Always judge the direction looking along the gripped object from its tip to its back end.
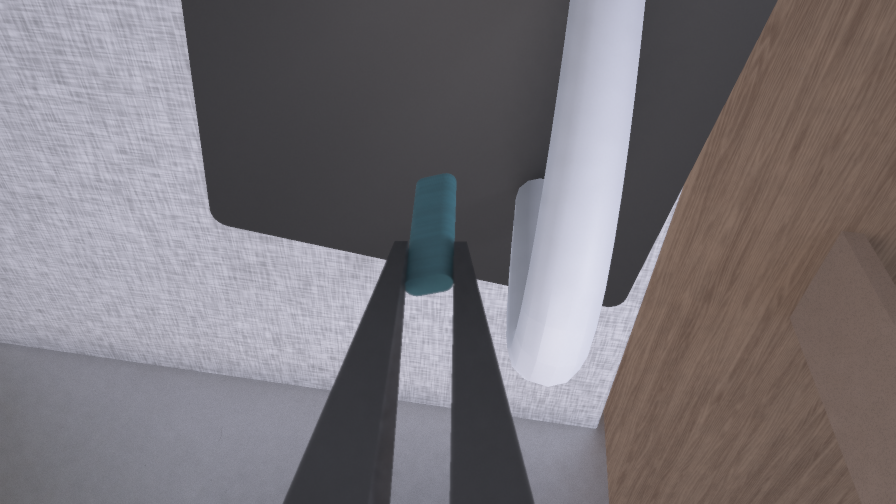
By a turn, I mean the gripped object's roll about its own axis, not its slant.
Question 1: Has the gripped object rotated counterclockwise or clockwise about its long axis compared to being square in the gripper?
clockwise

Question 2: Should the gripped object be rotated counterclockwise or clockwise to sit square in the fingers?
counterclockwise
